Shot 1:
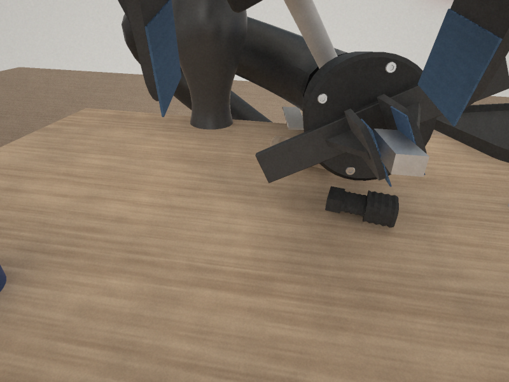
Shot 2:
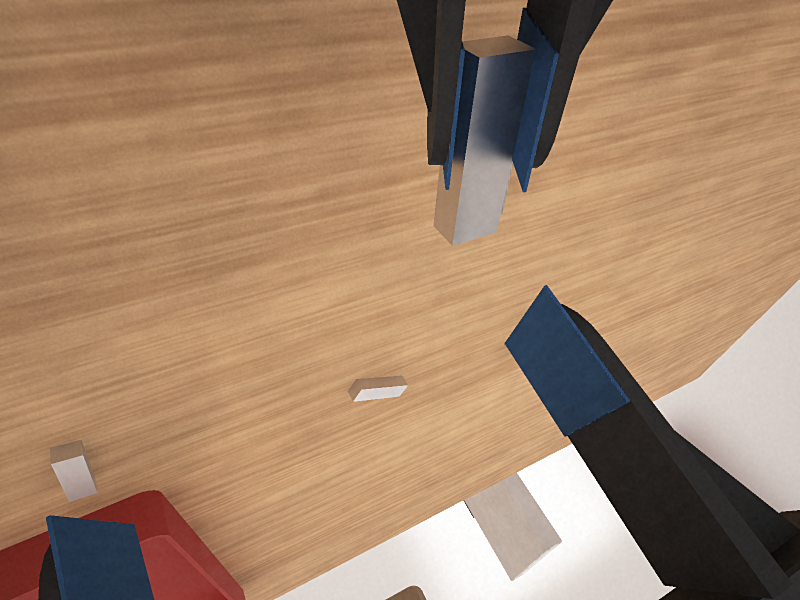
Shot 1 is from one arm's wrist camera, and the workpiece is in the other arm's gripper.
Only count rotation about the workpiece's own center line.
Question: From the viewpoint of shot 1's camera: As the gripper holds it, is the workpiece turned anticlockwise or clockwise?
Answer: clockwise
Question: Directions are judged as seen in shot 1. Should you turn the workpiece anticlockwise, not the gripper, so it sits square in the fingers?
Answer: yes
